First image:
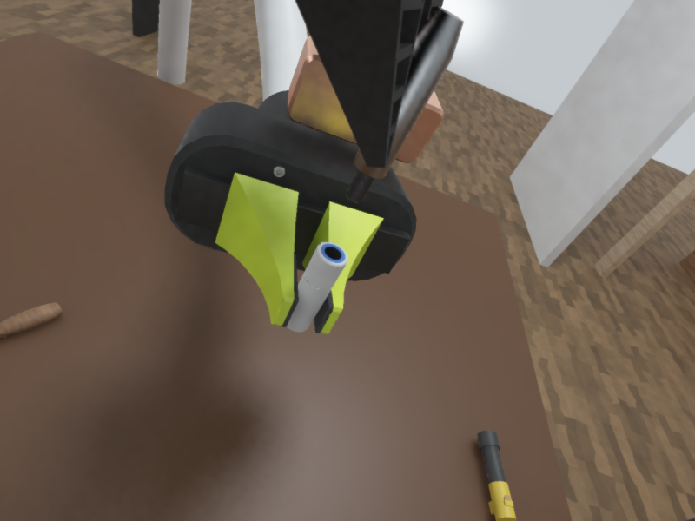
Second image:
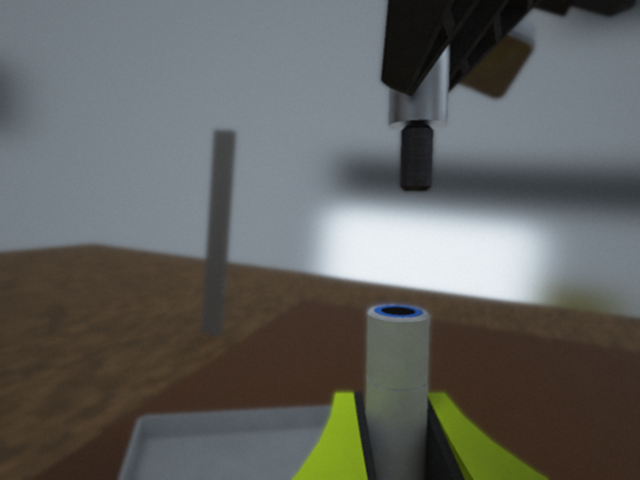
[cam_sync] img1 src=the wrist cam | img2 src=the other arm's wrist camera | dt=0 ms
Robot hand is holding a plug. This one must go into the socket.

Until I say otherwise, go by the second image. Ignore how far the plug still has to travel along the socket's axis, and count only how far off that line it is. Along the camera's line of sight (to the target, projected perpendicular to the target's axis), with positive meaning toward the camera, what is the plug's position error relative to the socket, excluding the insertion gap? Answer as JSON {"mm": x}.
{"mm": 0.8}
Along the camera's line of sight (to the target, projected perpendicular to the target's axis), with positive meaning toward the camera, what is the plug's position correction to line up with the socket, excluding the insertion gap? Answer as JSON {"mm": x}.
{"mm": -0.8}
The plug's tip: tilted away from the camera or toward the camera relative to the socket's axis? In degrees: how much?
0°
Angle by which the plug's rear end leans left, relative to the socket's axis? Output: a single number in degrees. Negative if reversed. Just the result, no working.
0
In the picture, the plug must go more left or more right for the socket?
More left
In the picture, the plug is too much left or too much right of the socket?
Too much right
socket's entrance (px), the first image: x=333, y=253
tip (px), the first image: x=353, y=198
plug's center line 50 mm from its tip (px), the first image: x=449, y=18
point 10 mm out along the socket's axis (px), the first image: x=345, y=231
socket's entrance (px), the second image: x=398, y=311
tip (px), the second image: x=415, y=191
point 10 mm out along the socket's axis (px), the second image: x=399, y=255
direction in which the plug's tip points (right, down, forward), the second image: [-0.01, 1.00, 0.08]
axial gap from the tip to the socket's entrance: 21.3 mm
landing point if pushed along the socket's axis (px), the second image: x=412, y=313
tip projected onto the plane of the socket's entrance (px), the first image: x=326, y=248
